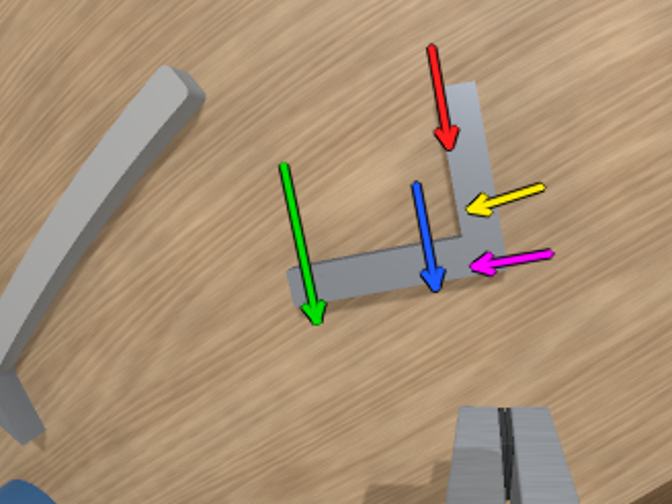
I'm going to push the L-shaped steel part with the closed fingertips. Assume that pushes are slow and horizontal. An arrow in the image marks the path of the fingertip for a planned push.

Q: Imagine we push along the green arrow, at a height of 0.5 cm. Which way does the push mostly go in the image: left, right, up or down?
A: down

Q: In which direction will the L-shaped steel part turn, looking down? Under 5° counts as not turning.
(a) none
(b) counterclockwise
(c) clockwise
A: b
